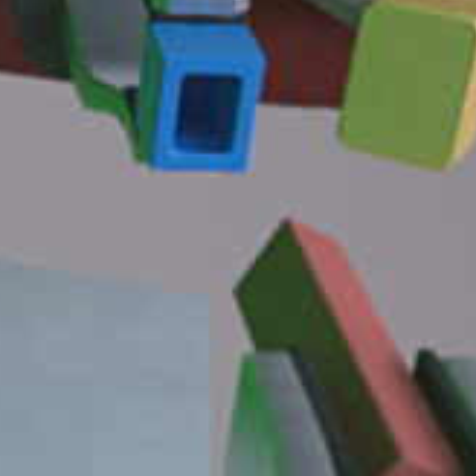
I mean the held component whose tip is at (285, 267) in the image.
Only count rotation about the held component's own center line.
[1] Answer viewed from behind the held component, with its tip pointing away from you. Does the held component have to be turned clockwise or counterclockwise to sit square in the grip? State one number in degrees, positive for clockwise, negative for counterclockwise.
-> -25
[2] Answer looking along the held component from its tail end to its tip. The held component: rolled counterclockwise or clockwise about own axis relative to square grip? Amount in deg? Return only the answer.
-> Clockwise, 25°
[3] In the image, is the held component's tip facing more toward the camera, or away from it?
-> Away
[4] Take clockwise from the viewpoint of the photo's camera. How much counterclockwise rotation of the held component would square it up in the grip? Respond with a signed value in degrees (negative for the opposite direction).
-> 25
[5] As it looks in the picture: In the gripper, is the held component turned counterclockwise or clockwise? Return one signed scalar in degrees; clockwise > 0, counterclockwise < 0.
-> 25
